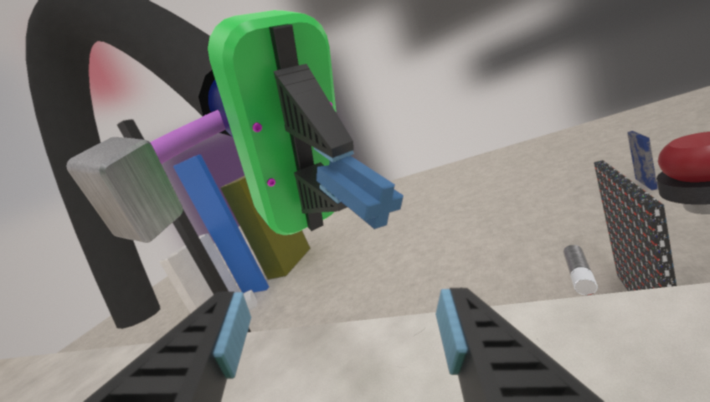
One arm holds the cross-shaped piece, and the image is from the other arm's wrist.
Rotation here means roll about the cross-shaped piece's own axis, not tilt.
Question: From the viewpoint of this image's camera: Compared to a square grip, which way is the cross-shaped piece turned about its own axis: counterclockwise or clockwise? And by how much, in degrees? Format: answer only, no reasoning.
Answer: 13 degrees clockwise
